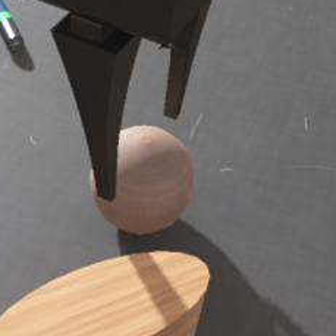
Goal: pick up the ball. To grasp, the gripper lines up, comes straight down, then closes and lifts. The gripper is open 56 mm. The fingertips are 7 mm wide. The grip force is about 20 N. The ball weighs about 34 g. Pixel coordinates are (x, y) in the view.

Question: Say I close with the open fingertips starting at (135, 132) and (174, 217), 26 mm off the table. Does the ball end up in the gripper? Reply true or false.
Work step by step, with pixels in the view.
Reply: Way in: clear.
The fingers overlap it by 22 mm from their tips.
Width at the pads: 46 mm
Once gripped, the pads press on it about 15° from head-on.
Weight: about 34 g
Center of mass: (142, 180), 6 mm horizontally from the middle of where it's gripped
The pads can hold that.
Answer: true
